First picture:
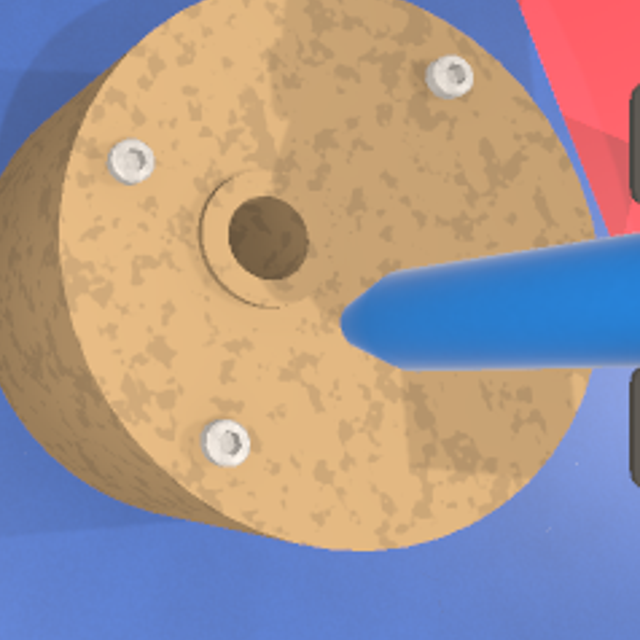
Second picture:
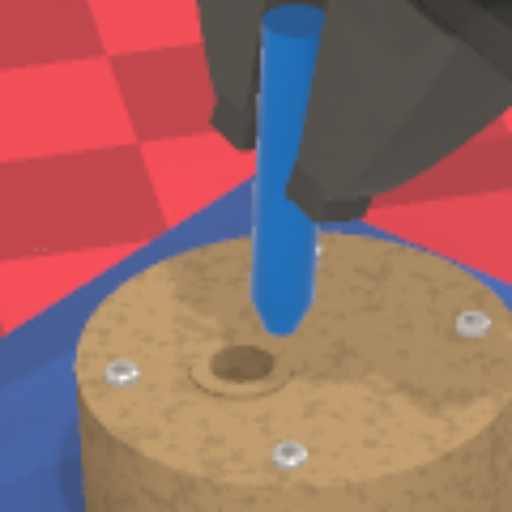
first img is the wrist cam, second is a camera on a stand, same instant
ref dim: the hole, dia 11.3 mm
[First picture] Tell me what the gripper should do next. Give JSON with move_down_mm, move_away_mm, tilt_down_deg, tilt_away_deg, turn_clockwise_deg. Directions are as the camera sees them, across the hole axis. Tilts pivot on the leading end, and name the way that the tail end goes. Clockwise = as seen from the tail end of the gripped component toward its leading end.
{"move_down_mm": -12.6, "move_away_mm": 3.0, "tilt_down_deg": -2, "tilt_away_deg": -3, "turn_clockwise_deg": 0}
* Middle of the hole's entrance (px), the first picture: (268, 237)
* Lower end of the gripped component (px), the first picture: (361, 324)
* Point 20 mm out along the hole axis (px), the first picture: (386, 201)
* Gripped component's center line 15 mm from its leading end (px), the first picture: (487, 313)
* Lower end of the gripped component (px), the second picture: (280, 326)
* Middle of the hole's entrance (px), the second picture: (241, 364)
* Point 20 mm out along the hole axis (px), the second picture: (238, 266)
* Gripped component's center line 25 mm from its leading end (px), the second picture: (287, 198)
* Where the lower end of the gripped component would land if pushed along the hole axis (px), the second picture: (282, 400)
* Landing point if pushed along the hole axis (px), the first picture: (274, 336)
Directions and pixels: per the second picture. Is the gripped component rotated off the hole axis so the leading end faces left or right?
Left
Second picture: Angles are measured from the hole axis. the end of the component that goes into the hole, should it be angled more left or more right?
right
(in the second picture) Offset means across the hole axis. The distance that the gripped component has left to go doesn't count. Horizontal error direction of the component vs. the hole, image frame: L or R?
R
